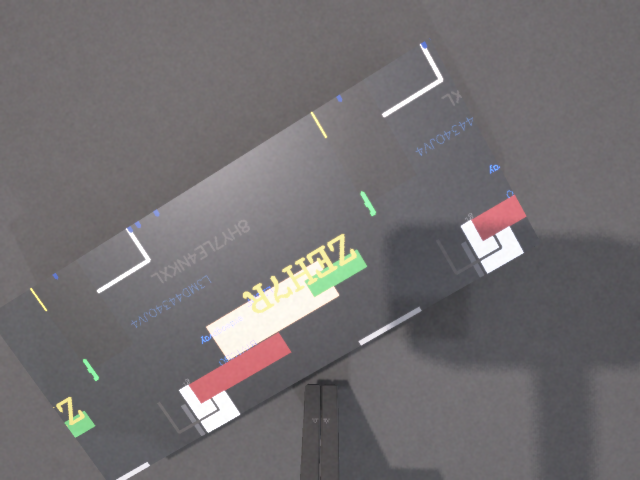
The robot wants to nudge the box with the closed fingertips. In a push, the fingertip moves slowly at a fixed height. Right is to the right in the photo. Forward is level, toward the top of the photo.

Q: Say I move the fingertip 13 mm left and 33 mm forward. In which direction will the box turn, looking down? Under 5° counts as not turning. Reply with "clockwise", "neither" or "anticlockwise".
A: neither

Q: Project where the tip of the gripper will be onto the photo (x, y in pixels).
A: [277, 290]
